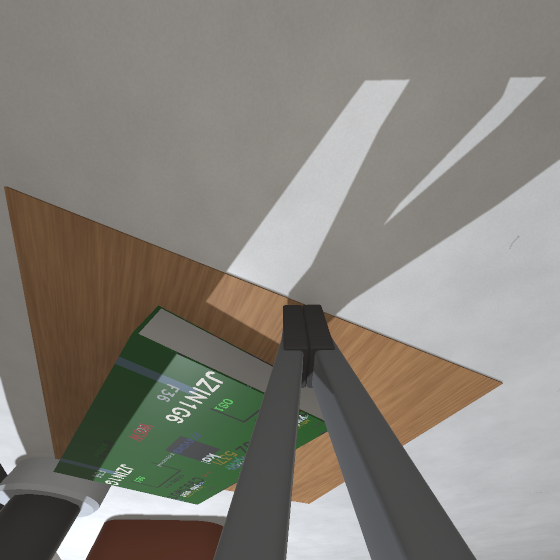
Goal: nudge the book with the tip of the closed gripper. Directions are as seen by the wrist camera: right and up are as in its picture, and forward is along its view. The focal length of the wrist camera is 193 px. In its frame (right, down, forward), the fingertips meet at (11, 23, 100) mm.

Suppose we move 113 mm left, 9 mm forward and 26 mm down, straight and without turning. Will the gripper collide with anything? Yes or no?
Yes
